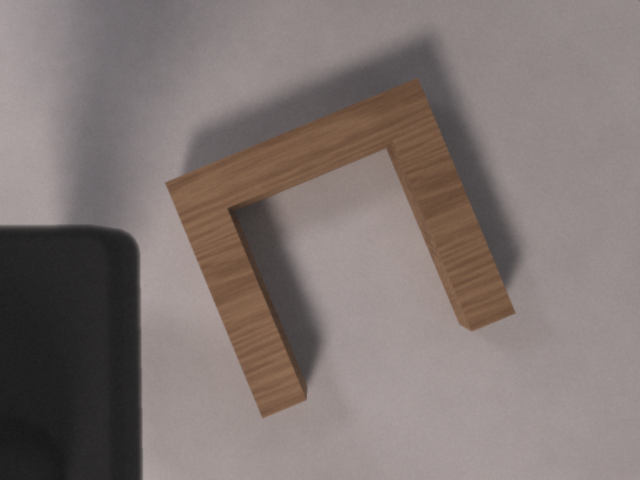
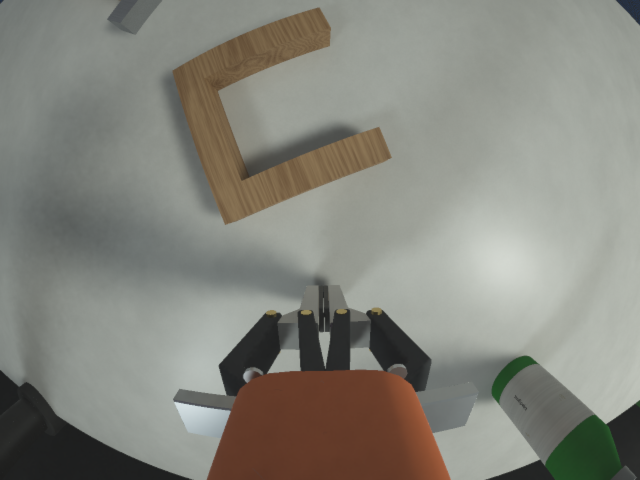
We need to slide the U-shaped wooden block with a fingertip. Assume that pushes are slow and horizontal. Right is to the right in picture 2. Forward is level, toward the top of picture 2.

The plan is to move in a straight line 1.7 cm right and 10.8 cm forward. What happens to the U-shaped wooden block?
It slides, and turns counterclockwise by about 30° (seen from above).

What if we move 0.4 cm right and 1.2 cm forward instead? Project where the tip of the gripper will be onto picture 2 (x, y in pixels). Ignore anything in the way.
[330, 276]

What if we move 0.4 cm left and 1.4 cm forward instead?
[317, 273]

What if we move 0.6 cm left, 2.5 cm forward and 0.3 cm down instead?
[312, 252]
